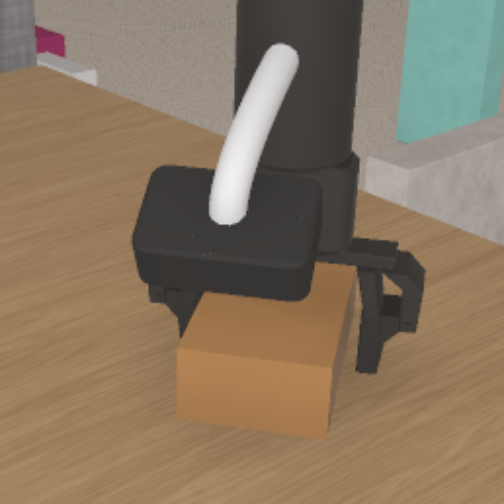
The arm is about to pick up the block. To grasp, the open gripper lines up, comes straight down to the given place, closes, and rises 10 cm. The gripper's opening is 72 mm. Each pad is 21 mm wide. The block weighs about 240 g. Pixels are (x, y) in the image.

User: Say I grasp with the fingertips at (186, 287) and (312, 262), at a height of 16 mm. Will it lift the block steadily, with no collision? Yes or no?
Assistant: No
